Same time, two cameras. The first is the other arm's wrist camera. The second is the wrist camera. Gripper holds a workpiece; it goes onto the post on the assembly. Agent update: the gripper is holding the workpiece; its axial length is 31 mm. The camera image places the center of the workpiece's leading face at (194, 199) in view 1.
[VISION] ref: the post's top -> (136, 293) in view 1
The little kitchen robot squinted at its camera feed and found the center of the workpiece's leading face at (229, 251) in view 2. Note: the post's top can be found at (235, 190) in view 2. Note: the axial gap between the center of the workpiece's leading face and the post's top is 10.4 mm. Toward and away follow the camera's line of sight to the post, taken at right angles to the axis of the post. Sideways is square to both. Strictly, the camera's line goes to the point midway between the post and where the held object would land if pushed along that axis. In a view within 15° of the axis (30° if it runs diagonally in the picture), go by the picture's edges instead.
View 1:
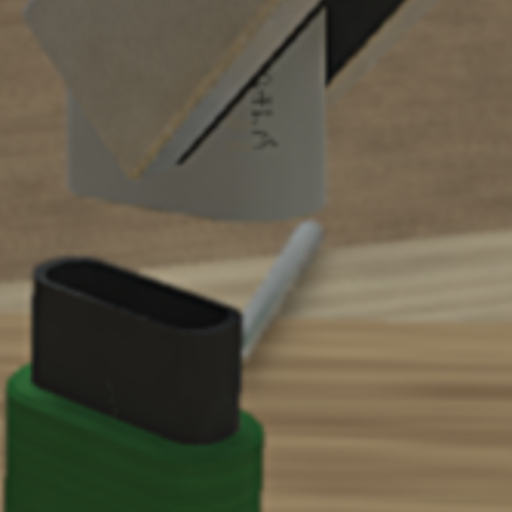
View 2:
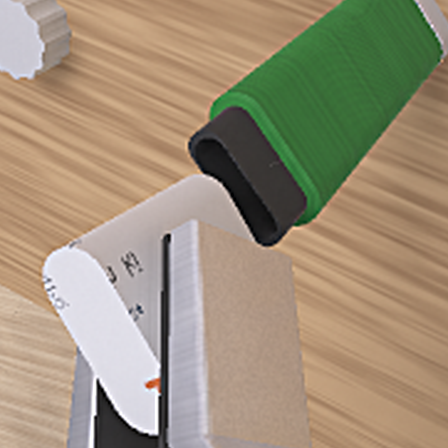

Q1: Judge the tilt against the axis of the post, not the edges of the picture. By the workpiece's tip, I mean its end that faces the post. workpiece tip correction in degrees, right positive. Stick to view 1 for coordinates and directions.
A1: -2

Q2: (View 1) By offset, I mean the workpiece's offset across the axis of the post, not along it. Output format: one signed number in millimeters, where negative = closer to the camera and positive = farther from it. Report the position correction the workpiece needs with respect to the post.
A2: 3.8

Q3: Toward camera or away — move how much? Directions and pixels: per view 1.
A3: 3.8 mm away from the camera.

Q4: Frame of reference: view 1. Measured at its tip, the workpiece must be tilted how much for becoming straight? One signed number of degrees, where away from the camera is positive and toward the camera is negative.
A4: +9°

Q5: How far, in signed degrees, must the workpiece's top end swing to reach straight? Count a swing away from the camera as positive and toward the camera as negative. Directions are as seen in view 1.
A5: -9°
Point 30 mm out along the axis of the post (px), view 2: (133, 290)
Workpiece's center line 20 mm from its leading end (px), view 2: (158, 306)
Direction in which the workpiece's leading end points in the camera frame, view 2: [0.50, -0.38, 0.78]
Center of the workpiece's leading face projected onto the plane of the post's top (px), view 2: (258, 219)
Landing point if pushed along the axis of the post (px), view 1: (191, 310)
